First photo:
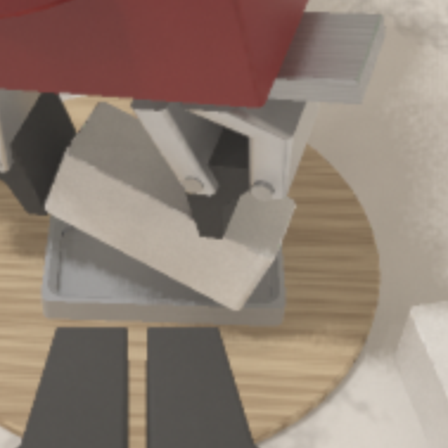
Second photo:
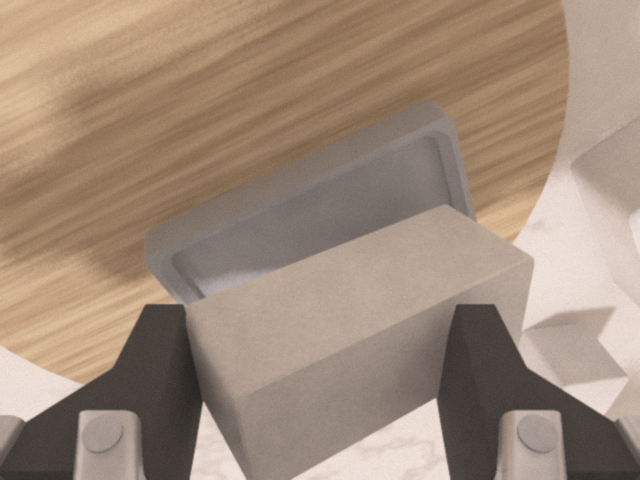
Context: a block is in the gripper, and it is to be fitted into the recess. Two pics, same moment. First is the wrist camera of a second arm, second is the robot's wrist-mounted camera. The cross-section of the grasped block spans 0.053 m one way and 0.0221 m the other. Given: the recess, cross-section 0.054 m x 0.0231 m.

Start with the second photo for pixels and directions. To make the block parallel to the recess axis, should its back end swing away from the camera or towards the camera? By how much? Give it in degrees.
away, 1 deg

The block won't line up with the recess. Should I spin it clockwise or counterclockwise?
Spin it 19° counterclockwise.

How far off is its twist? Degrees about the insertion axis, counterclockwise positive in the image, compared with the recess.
-19

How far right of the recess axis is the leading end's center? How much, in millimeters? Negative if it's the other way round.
-2.3

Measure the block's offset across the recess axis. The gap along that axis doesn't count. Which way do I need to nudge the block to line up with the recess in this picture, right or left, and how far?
Right, 2.3 mm

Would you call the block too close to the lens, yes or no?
No

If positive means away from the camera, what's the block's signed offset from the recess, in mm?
+2.1 mm

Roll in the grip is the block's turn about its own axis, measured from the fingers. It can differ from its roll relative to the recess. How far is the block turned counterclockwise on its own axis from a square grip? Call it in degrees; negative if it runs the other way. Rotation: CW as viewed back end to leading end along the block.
+4

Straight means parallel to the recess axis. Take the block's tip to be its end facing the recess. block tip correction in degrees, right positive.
17

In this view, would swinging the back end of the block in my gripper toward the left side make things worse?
No
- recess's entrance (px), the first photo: (164, 258)
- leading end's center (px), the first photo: (155, 232)
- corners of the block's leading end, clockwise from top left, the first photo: (77, 155), (263, 253), (238, 314), (41, 210)
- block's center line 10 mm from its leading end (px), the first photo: (168, 206)
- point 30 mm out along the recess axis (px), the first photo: (167, 176)
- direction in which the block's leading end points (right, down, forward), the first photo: [-0.31, 0.63, 0.72]
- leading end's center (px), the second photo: (331, 298)
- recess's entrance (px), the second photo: (322, 243)
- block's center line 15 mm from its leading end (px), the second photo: (381, 348)
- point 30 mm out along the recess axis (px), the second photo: (372, 363)
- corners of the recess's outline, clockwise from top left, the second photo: (166, 263), (438, 136), (461, 225), (223, 335)
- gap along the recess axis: 12.2 mm
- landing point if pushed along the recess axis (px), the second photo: (315, 255)
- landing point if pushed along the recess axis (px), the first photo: (154, 263)
